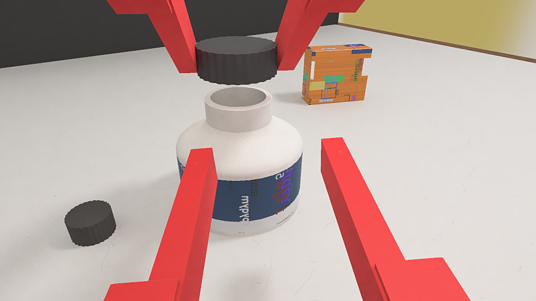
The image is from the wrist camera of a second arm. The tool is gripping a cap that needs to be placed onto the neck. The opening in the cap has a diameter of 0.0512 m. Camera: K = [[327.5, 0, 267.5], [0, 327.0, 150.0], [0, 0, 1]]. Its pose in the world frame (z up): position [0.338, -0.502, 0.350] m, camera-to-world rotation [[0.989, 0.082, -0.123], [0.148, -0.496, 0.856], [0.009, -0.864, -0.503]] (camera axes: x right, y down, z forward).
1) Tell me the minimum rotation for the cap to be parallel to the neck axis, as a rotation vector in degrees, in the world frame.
[0, 0, 0]
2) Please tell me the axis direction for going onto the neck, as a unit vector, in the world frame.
[0.00, 0.00, -1.00]
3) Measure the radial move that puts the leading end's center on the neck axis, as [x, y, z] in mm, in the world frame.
[0.0, 0.0, 0.0]
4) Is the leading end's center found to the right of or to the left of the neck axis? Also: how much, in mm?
0.0 mm
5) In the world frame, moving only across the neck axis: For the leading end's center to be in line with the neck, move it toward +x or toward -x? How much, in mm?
0.0 mm
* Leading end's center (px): (237, 72)
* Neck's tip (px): (238, 96)
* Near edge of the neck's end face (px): (238, 108)
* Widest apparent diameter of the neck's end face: 65 px
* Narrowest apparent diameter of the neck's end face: 23 px
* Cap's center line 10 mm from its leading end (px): (237, 58)
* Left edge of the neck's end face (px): (205, 97)
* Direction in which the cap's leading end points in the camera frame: [-0.01, 0.86, 0.50]
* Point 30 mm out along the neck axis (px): (236, 55)
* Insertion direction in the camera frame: [-0.01, 0.86, 0.50]
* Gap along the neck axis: 18.0 mm
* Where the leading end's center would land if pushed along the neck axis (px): (238, 96)
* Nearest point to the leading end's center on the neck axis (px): (237, 72)
